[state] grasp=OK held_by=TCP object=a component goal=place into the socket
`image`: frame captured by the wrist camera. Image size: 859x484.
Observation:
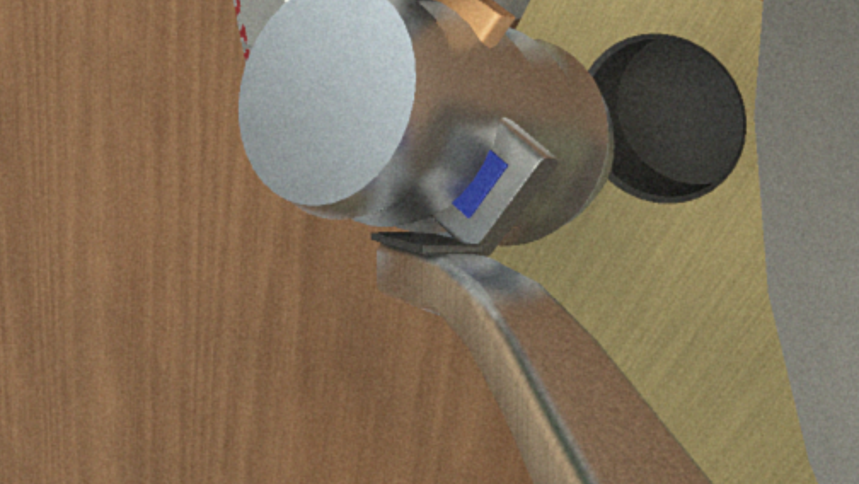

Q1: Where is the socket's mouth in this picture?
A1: (656, 119)
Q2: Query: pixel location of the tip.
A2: (551, 152)
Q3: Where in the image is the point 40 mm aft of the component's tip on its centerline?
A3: (360, 102)
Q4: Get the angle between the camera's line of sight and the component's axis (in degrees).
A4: 31 degrees
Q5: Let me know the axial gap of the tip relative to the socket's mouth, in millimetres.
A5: 28 mm
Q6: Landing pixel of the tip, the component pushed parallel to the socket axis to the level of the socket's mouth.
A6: (657, 119)
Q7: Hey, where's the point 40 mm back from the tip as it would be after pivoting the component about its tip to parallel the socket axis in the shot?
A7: (357, 214)
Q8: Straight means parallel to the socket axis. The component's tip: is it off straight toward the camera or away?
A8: Away, by 6°.
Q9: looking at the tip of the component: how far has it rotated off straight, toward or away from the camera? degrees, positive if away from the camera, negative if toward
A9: +6°
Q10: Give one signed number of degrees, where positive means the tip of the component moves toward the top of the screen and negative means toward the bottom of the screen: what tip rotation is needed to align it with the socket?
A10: 17
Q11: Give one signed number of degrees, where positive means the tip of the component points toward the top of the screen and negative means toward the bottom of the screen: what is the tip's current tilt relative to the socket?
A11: -17
